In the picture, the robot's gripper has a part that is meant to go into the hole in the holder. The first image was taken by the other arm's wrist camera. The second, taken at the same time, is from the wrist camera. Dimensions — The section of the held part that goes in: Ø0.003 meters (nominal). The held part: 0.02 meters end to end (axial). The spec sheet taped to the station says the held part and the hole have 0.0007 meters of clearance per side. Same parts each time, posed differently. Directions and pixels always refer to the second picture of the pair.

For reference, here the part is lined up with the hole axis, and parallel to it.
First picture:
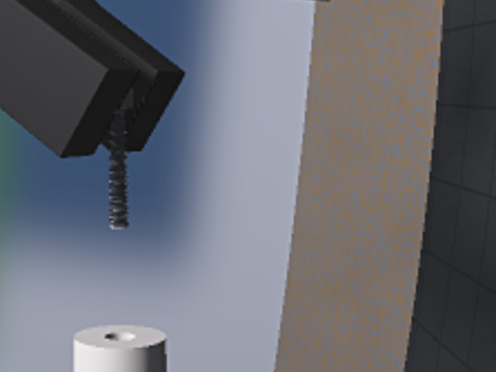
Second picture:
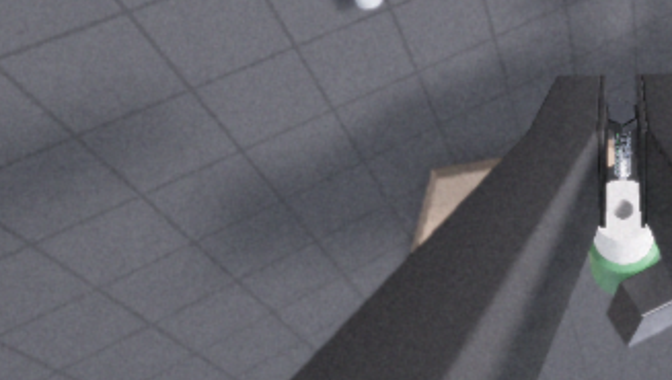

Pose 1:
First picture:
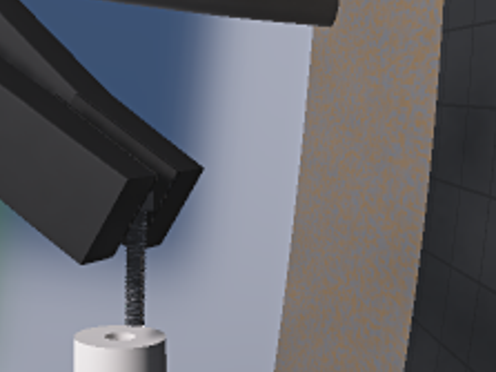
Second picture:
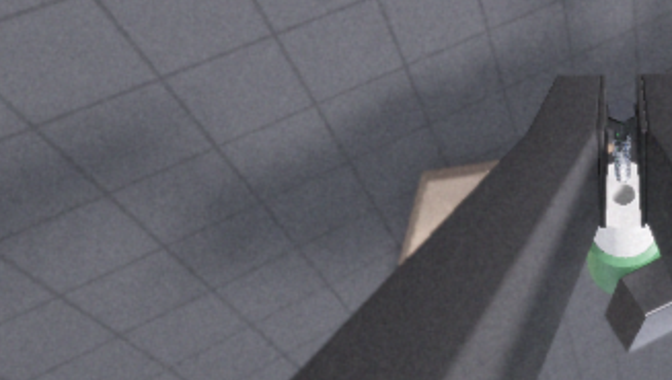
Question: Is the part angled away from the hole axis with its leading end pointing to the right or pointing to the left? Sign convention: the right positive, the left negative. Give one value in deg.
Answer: 0
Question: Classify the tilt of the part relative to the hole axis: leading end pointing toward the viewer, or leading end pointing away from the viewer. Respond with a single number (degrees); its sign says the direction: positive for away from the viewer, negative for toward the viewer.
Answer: -2
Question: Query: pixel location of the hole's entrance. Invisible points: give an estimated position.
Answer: (623, 194)

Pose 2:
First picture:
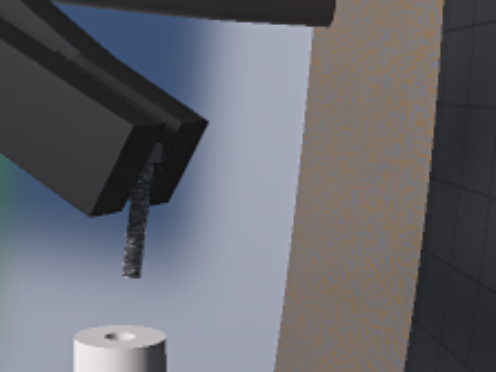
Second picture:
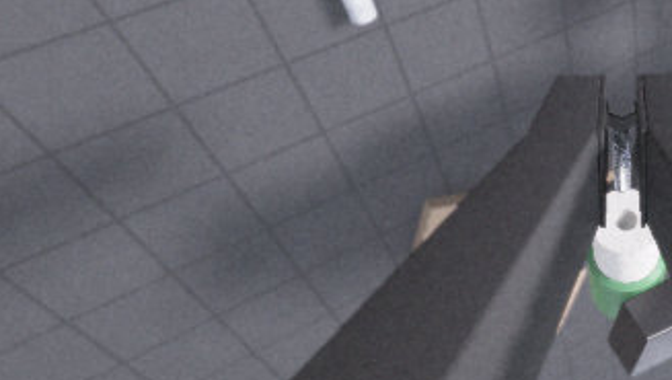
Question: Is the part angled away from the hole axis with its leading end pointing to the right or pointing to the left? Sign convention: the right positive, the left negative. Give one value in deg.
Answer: 0
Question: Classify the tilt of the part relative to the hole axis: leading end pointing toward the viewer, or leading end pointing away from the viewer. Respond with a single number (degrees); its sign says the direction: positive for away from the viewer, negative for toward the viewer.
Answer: -8
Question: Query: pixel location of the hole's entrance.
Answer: (626, 220)

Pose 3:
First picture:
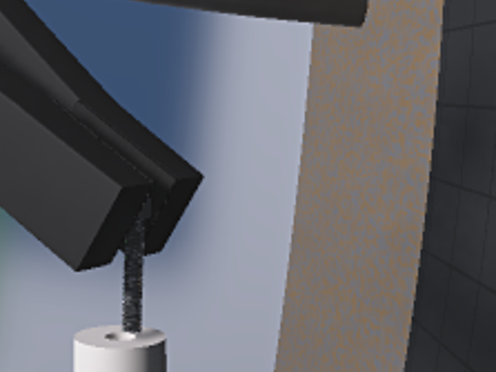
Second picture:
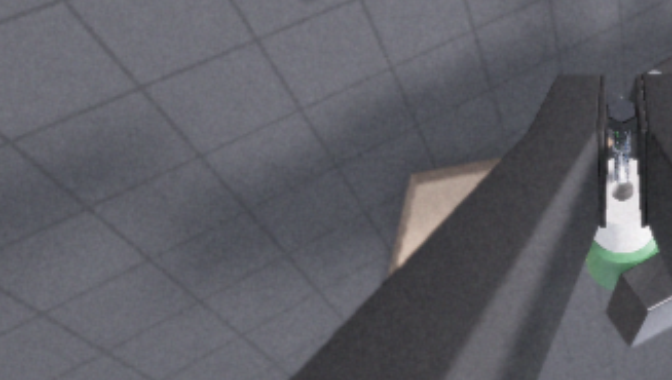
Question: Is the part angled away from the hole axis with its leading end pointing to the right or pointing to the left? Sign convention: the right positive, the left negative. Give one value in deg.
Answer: 0
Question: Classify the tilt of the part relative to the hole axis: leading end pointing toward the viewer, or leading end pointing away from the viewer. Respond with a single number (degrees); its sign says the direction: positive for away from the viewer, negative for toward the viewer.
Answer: -3
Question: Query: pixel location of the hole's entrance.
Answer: (622, 189)

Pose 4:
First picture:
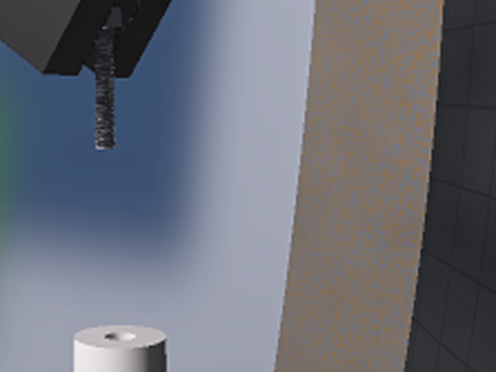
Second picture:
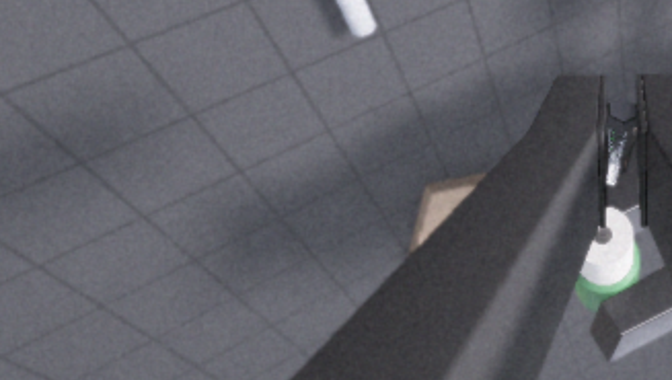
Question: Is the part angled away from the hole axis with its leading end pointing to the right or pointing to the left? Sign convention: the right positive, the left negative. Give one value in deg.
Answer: -8
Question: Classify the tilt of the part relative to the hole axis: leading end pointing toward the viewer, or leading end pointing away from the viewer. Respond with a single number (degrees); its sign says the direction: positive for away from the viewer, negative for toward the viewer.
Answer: -5
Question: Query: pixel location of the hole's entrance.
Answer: (602, 234)
